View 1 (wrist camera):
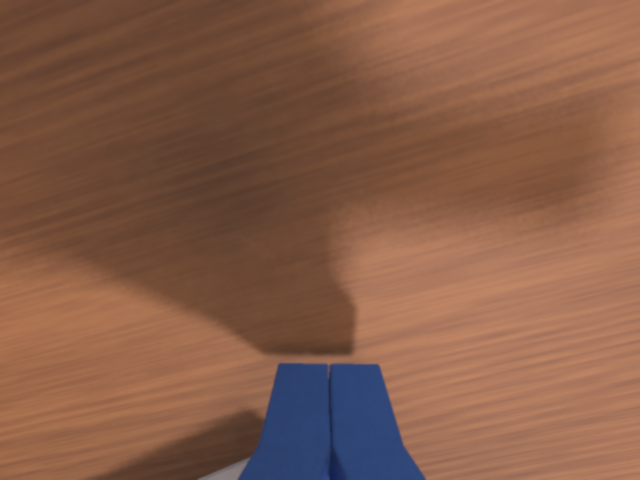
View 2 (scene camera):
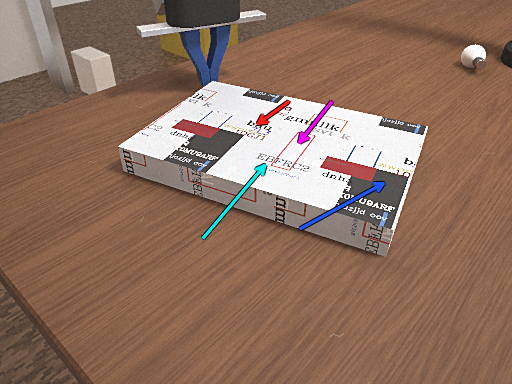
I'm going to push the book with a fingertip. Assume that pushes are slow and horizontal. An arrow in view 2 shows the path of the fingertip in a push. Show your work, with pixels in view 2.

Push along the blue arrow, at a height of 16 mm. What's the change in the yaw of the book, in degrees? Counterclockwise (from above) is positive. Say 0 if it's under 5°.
Center of mass: [278, 148]
Path: [300, 228] to [383, 183]
Looking along the push, its line passes 86 mm right of the center of mass.
Pushing on the right turns it counterclockwise.
Answer: 27
